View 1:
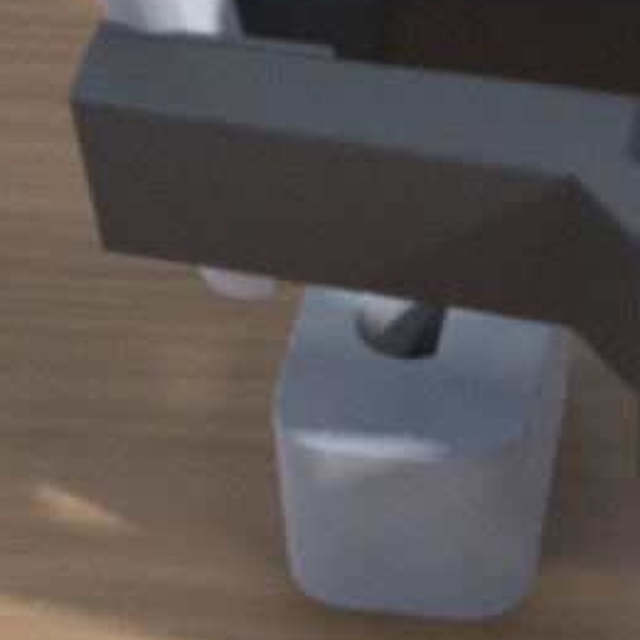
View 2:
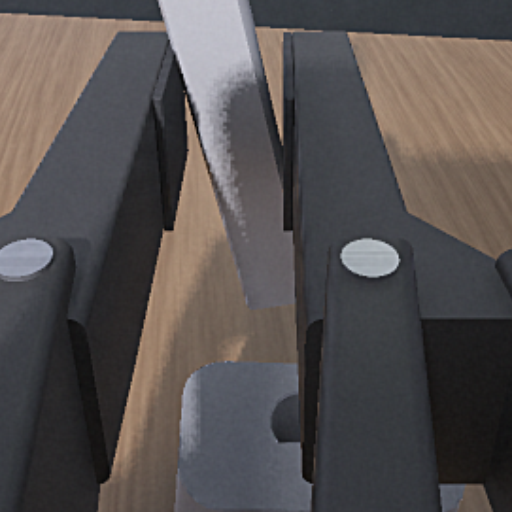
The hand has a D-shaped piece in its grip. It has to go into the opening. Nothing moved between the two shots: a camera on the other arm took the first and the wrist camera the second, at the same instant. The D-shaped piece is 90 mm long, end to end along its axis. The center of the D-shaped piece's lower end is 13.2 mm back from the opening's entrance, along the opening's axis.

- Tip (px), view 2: [279, 291]
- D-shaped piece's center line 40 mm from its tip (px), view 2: [224, 79]
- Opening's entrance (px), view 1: [411, 318]
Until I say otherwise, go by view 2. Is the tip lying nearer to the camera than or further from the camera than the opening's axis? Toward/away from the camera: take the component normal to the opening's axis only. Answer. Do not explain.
Further
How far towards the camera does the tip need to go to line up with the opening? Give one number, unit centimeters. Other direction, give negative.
1.4
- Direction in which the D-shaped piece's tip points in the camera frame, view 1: [0.06, 0.50, 0.86]
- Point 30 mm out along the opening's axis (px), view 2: [336, 277]
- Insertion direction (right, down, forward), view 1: [0.00, 0.73, 0.68]
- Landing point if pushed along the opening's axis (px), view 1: [263, 339]
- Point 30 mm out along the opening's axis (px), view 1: [399, 102]
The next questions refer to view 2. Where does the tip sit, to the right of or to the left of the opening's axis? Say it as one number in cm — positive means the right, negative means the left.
-0.8
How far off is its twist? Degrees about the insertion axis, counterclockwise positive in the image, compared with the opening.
-3
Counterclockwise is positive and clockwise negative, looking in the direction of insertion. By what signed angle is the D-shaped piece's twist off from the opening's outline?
-3°
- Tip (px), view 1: [253, 248]
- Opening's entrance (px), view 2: [309, 422]
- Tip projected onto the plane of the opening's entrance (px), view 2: [271, 349]
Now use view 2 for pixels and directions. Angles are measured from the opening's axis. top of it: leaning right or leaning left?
left
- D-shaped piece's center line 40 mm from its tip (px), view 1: [179, 22]
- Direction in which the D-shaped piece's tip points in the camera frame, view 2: [0.20, 0.86, 0.47]
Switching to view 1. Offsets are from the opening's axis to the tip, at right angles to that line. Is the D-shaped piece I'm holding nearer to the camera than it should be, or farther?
It's nearer than it should be.
